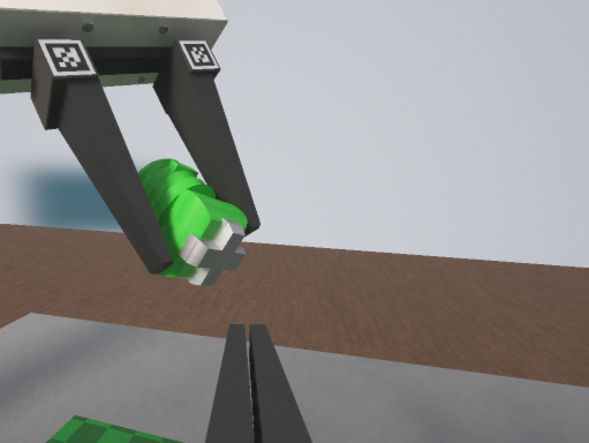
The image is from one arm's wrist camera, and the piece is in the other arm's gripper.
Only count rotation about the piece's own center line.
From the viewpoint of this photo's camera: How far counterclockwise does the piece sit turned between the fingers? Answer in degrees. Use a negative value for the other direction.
-30
